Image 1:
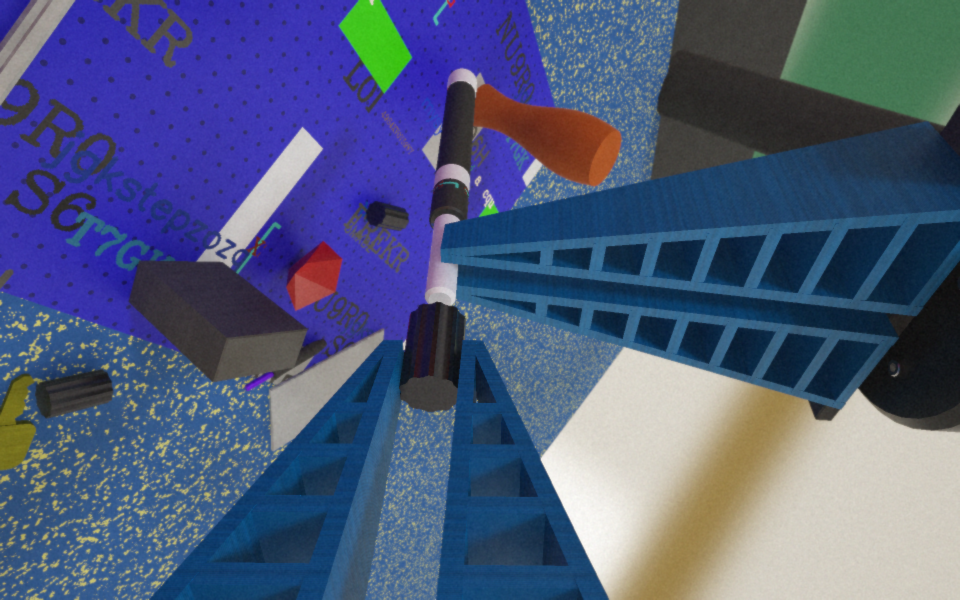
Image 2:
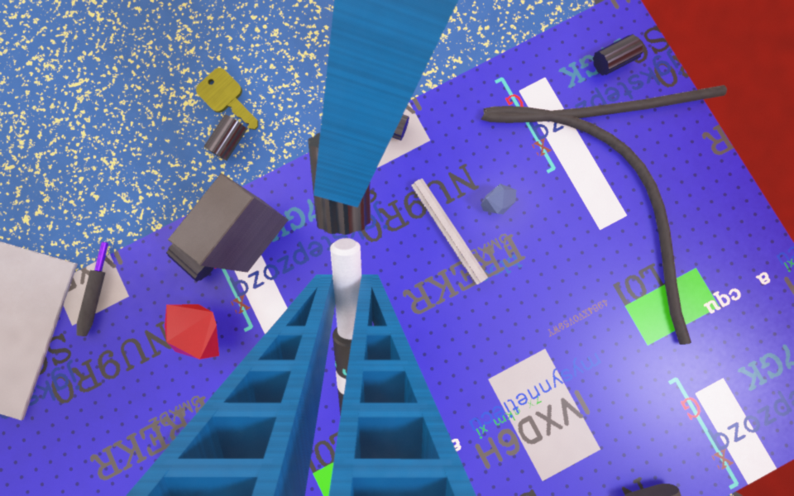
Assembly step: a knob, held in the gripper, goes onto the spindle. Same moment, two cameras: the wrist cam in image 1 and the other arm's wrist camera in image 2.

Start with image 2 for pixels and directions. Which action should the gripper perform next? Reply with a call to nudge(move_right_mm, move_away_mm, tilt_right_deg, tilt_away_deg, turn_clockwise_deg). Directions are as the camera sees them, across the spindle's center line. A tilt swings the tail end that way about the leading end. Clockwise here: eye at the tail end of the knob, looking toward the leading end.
nudge(0.0, 0.0, 0, 0, 0)
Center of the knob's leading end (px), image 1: (437, 321)
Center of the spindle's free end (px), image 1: (439, 300)
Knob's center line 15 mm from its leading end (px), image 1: (433, 366)
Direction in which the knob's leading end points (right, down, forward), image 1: [0.03, -0.72, 0.69]
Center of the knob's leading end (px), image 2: (343, 220)
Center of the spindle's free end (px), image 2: (345, 244)
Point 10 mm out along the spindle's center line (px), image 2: (343, 213)
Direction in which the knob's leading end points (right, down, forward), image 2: [0.00, 0.85, 0.53]
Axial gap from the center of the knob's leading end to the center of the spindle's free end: 8 mm
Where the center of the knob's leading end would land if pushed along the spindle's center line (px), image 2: (345, 244)
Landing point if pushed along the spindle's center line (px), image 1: (439, 300)

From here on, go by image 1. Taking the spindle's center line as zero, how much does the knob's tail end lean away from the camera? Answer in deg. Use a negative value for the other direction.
-0.1
